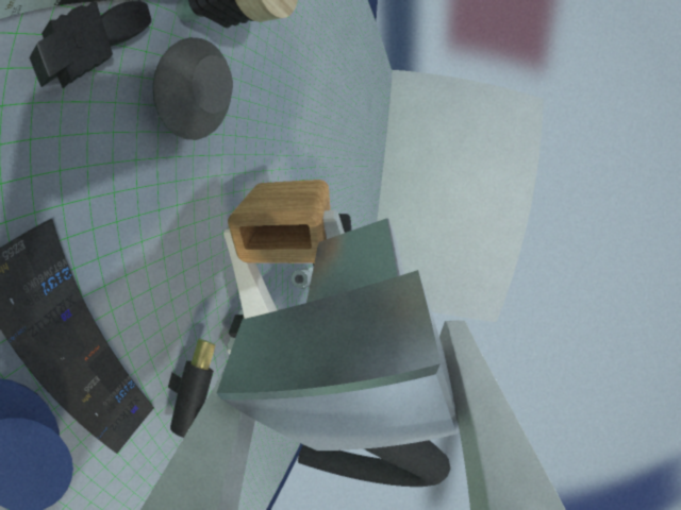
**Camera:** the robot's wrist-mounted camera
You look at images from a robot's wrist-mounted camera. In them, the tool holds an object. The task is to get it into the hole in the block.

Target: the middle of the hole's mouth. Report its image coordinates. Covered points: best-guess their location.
[274, 237]
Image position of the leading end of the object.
[357, 241]
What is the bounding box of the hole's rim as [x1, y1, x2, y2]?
[238, 224, 312, 249]
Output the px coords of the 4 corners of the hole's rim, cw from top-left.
[238, 226], [309, 224], [312, 249], [244, 249]
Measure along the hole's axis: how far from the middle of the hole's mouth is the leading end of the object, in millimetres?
3.2 mm
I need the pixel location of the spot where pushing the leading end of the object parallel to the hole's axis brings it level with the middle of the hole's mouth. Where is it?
[357, 237]
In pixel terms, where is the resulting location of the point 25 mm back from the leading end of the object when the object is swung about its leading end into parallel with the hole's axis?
[357, 282]
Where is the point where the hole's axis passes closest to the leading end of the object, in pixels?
[273, 241]
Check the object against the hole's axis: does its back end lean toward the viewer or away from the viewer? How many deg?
1 deg away
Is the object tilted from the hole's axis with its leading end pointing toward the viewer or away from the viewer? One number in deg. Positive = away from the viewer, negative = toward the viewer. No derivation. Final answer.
-1
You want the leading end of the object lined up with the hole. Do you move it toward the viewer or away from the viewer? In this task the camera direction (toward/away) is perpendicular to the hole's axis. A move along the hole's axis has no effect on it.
away
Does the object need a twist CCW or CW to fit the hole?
It needs a 22° twist CW.
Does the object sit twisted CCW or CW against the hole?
It sits twisted 22° CCW.
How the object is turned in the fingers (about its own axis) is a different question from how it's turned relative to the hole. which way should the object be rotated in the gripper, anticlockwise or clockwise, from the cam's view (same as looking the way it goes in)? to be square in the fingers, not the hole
clockwise
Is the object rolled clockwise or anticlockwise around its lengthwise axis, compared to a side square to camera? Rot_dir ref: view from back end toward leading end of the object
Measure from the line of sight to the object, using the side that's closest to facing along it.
anticlockwise
